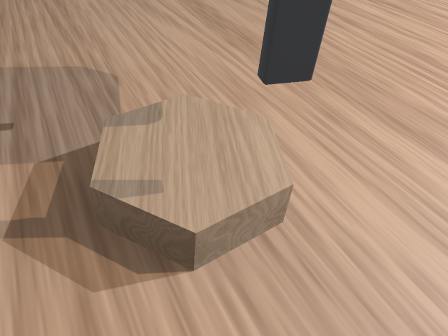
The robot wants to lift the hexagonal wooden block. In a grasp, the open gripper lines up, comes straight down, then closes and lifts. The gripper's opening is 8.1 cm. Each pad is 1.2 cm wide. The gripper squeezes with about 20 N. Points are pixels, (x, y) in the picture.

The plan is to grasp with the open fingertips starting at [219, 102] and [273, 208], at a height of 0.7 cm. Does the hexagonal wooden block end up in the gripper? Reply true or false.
false
